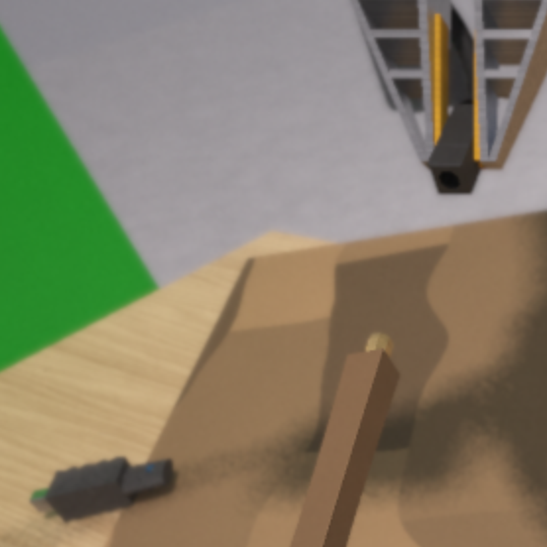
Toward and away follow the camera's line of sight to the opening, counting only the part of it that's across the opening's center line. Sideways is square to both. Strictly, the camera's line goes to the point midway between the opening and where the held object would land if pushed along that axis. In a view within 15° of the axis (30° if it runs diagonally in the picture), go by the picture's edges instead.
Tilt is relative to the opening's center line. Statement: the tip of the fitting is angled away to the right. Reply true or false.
false

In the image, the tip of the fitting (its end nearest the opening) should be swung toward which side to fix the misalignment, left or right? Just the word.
right
